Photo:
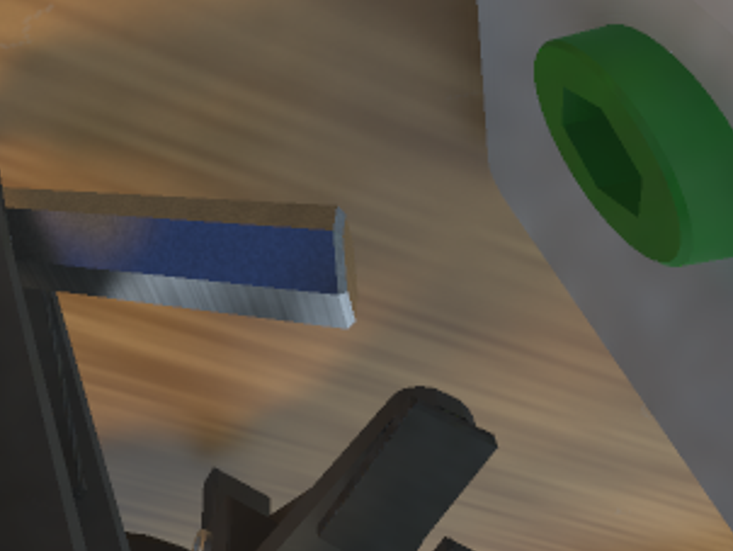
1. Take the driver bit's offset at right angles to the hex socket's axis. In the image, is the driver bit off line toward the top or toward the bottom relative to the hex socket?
Toward the bottom
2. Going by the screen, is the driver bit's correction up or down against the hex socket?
The correction is up on the screen.
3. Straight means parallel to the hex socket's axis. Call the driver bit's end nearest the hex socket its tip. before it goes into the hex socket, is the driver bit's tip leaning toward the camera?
yes
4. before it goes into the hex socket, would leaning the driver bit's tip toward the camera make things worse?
yes
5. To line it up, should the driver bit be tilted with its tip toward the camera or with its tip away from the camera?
Tilt it 11° with its tip away from the camera.
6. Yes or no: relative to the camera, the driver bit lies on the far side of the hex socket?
Yes
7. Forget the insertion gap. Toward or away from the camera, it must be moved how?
Toward the camera
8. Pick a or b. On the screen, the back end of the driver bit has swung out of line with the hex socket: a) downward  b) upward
b
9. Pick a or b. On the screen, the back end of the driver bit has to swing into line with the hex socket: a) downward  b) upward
a
